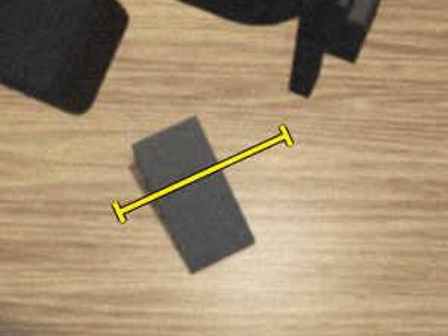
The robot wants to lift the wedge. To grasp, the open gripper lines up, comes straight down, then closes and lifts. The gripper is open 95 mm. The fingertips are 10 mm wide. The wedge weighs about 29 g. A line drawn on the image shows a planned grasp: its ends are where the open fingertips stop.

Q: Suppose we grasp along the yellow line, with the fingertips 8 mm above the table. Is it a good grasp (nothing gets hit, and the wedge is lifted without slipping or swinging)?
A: Yes.
